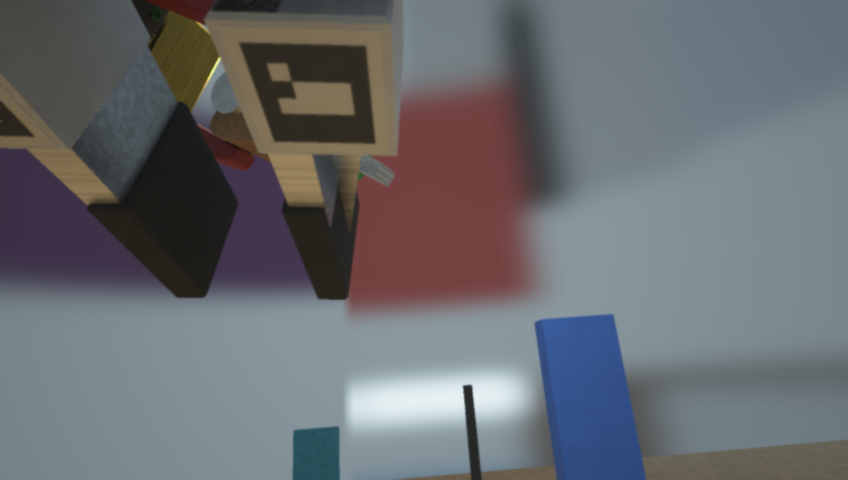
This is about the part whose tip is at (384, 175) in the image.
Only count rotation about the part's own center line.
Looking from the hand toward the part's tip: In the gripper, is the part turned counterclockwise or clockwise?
Clockwise
